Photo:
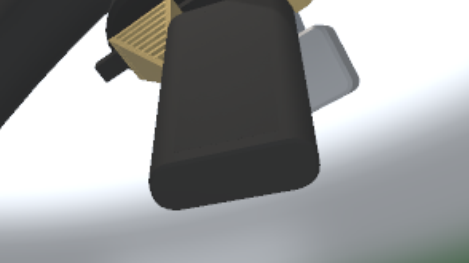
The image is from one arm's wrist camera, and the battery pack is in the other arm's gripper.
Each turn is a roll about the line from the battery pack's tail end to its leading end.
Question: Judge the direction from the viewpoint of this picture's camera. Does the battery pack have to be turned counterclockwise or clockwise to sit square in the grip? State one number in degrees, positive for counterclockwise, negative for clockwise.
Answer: 20
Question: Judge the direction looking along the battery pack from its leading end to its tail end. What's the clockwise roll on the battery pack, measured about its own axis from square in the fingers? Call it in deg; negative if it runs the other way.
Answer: 20
